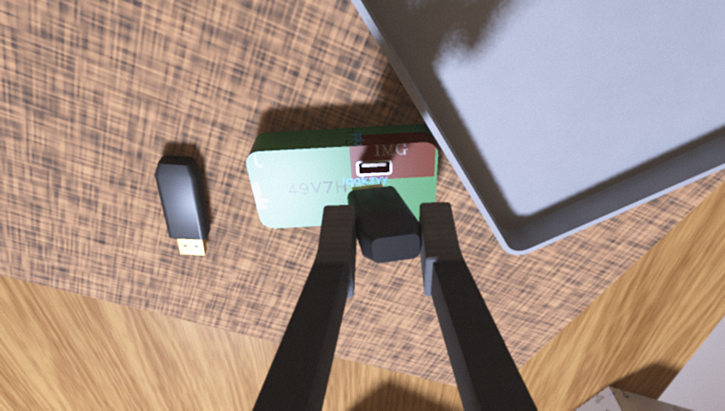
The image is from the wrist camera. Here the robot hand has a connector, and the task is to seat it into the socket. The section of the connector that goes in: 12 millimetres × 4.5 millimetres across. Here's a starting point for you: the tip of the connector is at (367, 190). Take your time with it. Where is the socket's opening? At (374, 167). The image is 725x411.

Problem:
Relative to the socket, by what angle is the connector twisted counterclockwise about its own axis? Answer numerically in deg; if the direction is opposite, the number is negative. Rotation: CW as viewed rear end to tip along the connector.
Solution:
0
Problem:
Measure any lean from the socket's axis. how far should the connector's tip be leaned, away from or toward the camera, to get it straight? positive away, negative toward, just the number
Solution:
-15°
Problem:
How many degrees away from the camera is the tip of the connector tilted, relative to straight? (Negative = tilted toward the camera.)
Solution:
15°
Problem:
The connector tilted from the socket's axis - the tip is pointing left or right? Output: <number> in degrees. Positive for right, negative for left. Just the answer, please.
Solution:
-8
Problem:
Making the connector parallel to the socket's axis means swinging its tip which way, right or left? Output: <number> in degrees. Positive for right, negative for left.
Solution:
8
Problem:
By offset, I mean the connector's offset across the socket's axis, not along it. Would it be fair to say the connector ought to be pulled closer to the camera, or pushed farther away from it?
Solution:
pulled
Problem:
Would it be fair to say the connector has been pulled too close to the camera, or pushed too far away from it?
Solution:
pushed
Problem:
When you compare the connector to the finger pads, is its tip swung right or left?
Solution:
Left
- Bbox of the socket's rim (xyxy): [358, 161, 389, 174]
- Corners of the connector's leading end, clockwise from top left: (351, 187), (381, 183), (382, 194), (352, 197)
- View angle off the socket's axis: 31 deg
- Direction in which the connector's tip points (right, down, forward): [-0.14, -0.34, 0.93]
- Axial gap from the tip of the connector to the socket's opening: 9.8 mm
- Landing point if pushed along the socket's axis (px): (366, 177)
